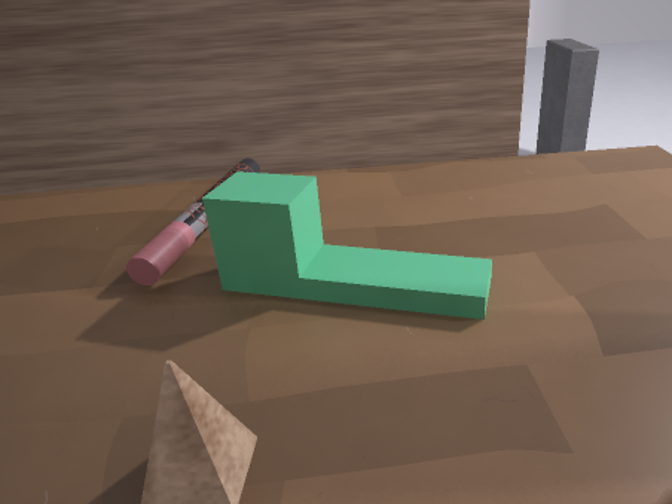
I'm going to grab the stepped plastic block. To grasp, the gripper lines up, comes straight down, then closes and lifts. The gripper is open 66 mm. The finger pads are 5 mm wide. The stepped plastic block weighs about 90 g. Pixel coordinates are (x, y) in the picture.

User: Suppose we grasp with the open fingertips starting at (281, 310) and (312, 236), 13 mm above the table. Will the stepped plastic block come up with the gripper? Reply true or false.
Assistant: true
